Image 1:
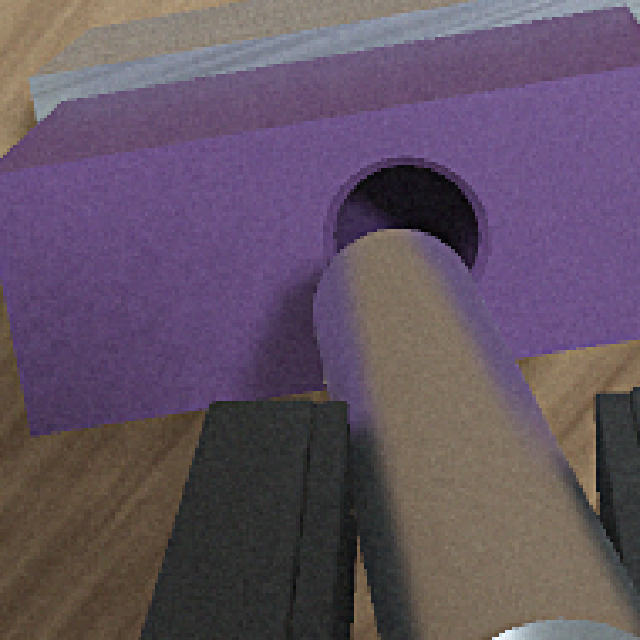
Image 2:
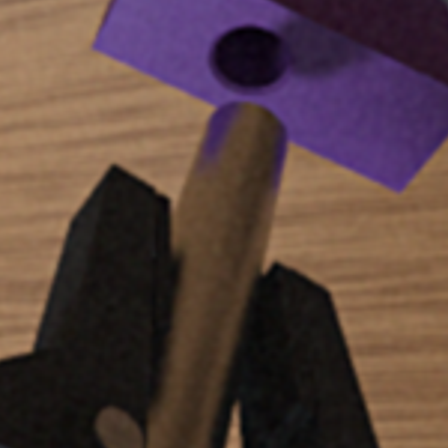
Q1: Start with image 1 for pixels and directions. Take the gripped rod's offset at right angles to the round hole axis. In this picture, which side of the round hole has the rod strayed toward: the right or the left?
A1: It has strayed toward the left.
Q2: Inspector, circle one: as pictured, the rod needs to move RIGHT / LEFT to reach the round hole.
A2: Right
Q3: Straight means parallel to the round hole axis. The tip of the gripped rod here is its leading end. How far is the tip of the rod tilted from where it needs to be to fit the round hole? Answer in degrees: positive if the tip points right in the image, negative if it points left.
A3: -8°
